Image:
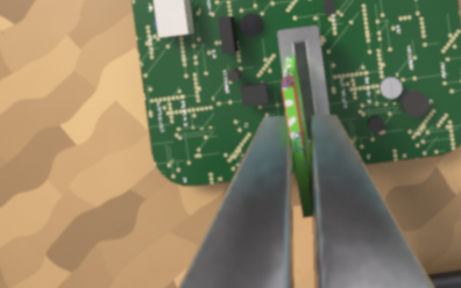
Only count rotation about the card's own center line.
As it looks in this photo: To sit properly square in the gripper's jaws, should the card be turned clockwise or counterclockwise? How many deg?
Clockwise, 7°
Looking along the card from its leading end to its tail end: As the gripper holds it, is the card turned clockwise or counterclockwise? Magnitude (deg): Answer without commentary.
Clockwise, 7°
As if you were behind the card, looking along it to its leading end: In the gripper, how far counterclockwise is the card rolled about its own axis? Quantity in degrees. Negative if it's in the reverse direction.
7
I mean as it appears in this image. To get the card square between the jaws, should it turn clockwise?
Yes
